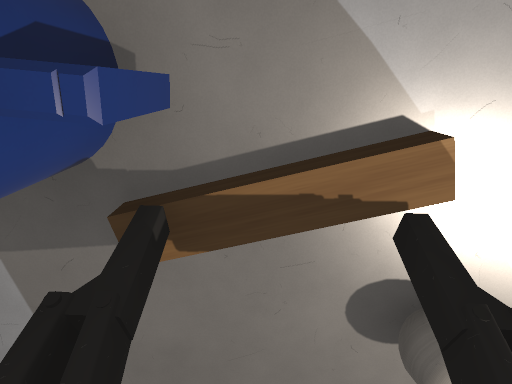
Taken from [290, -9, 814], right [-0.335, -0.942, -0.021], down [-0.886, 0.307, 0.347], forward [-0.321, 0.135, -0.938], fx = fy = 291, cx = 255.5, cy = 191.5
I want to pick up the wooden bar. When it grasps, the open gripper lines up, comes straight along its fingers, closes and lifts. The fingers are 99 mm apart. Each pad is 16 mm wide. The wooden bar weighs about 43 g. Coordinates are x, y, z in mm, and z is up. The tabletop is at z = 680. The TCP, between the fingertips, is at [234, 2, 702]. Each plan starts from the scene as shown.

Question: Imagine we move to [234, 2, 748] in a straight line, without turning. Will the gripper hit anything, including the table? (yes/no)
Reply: no

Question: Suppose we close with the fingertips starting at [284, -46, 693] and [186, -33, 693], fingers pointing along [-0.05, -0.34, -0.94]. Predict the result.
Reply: It's held firmly, and lifts cleanly.

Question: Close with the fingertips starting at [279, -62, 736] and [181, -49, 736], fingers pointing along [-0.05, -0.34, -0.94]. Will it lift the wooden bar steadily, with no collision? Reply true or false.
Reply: false

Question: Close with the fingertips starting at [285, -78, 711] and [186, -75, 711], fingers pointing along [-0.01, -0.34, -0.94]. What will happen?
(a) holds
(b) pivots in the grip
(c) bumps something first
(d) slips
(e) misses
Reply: e

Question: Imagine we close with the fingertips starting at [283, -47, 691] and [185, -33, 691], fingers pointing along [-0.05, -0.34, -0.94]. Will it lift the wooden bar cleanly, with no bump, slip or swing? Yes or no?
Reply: Yes

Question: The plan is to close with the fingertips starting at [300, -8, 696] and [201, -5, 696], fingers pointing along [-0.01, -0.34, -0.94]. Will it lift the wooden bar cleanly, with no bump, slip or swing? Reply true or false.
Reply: false

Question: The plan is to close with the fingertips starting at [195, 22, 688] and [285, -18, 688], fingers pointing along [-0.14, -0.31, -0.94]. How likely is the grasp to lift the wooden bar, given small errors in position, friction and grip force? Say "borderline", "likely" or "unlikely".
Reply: likely
